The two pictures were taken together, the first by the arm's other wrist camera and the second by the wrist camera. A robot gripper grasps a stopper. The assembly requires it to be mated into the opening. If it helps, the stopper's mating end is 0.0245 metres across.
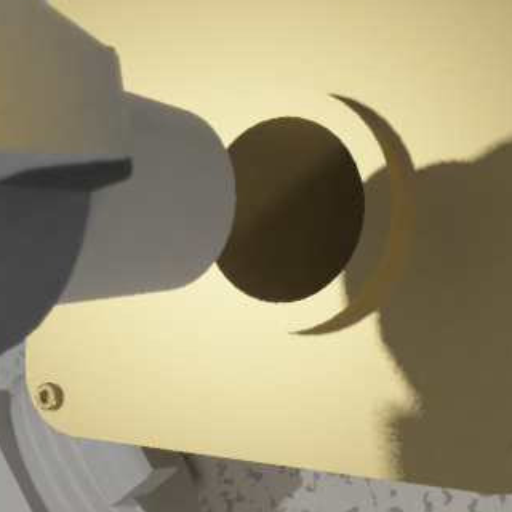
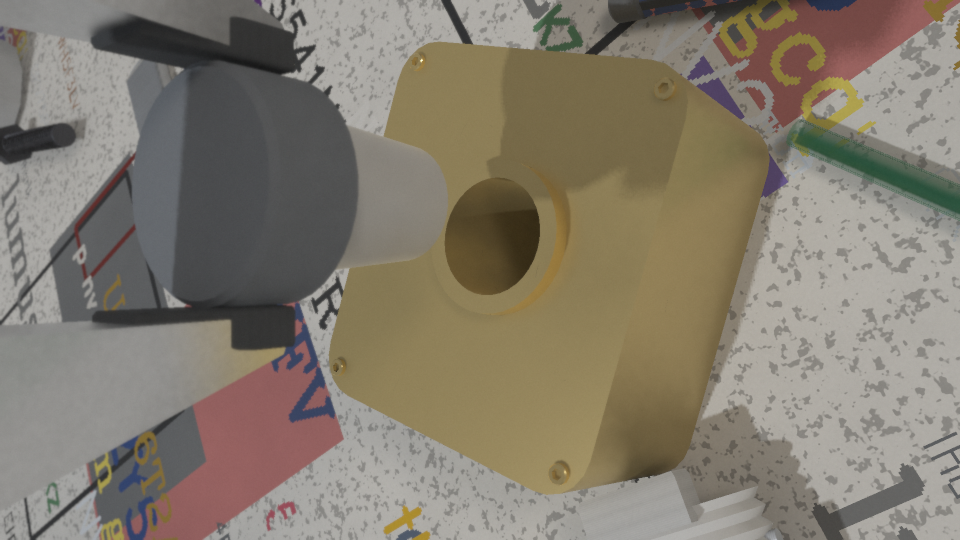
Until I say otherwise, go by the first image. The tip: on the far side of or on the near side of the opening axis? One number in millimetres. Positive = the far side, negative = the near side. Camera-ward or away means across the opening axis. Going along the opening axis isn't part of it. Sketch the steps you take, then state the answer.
The first image: tip at (164, 199), opening at (281, 209)
The second image: tip at (403, 203), opening at (490, 236)
Let g be the gap along the axis, d the offset away from the first image's camera, and s the offset downward in the first image
s ≈ 1.2 mm
In the first image it looks 13.1 mm out along the axis: 0.52 g + 0.85 d - 0.01 s = 13.1
In the second image it looks -1.9 mm across the axis (down is positive): 0.99 d + 0.15 s = -1.9
Solving: g = 28.6 mm, d = -2.1 mm
=> -2.1
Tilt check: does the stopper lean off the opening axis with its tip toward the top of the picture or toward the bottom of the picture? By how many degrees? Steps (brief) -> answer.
Tip at (164, 199)
10 mm back along its center line: (100, 193)
If it were straight, that would be at (109, 189)
The difference has a component of 5.1 px toward the bottom of the picture
At about 9.44 px/mm, that's 5.1 / 9.44 = 0.5 mm
Its back end leans asin(0.5 / 10) = 3° that way, so its tip points toward the top of the picture
=> Up, 3°
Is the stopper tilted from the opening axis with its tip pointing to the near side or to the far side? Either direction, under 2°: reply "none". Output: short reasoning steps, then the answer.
Tip at (164, 199)
10 mm back along its center line: (100, 193)
If it were straight, that would be at (109, 189)
The difference has a component of 8.0 px to the far side
At about 7.4 px/mm, that's 8.0 / 7.4 = 1.1 mm
Its back end leans asin(1.1 / 10) = 6° that way, so its tip points to the near side
=> Near side
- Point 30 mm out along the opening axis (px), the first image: (145, 185)
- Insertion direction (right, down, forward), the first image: [0.51, 0.03, 0.86]
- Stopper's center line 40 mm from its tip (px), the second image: (210, 185)
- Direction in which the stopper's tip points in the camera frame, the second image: [0.60, 0.00, 0.80]
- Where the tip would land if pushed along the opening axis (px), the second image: (497, 228)
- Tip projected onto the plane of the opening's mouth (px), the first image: (293, 220)
